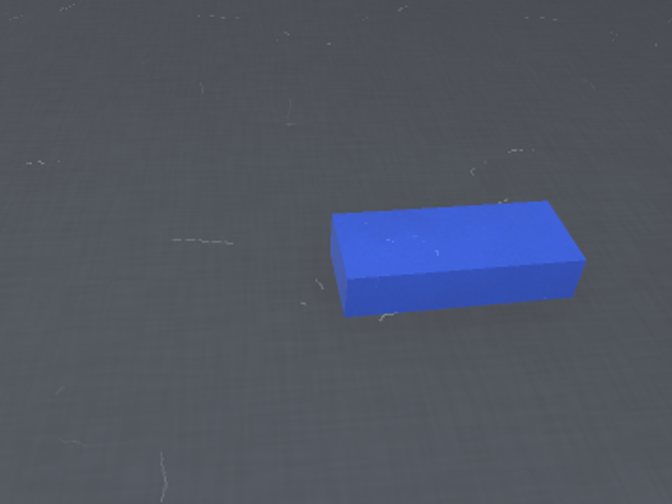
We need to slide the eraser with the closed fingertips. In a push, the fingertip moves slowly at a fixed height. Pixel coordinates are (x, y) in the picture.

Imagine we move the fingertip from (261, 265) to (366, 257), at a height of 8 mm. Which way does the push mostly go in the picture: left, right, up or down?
right

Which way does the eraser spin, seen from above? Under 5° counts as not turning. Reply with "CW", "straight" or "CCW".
straight
